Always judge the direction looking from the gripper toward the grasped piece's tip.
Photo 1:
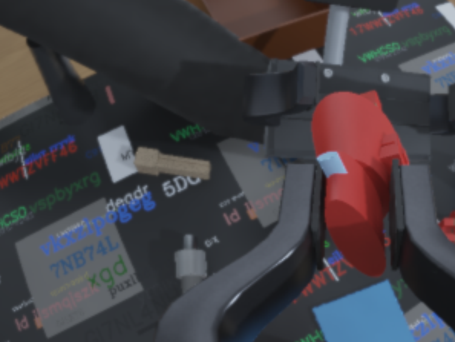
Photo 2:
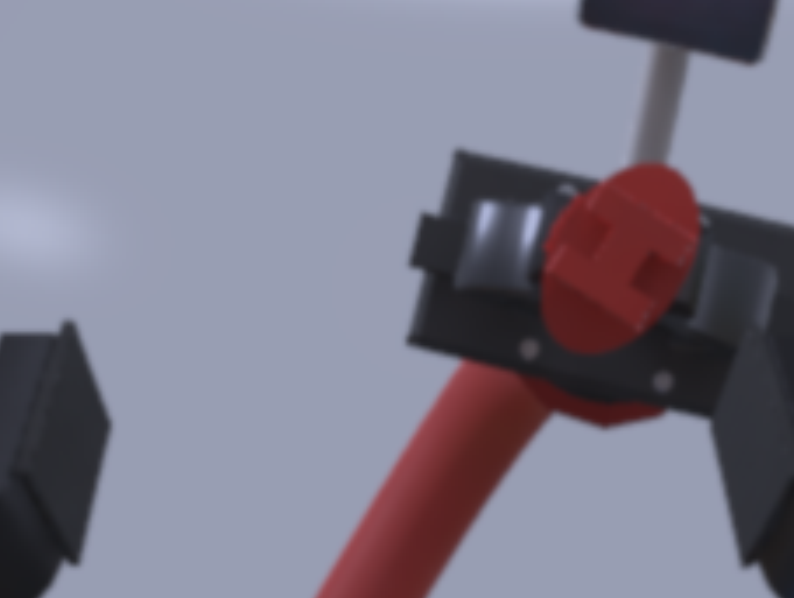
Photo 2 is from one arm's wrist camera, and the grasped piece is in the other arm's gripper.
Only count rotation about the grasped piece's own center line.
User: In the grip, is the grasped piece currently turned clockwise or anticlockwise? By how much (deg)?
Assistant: 19.5 degrees anticlockwise
